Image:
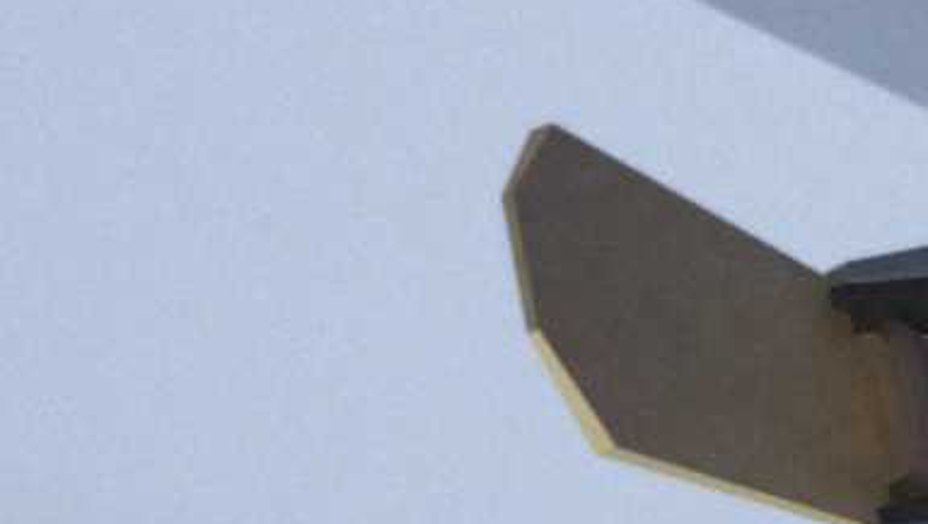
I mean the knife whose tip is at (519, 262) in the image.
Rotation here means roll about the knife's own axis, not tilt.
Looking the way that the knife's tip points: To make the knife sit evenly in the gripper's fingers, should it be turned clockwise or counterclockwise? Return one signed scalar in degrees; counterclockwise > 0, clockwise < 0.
5

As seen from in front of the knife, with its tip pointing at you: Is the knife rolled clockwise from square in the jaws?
No
